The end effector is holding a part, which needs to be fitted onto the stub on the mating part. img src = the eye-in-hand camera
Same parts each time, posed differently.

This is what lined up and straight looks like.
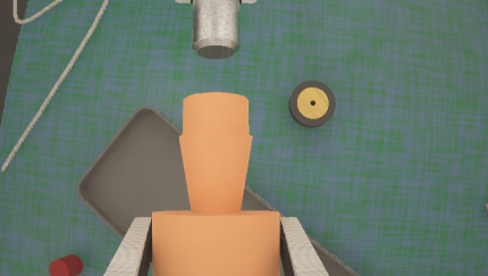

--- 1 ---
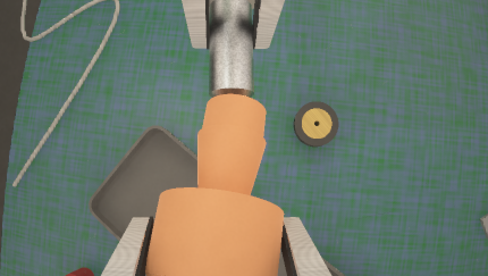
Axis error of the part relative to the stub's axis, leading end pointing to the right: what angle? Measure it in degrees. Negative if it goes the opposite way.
8.0

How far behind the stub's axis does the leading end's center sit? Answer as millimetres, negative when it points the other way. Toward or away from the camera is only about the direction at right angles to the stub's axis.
-2

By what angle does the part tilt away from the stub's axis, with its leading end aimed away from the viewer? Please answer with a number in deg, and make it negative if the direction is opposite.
16.3

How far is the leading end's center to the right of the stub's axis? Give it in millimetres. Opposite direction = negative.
2
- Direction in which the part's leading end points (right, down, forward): [0.14, -0.87, 0.48]
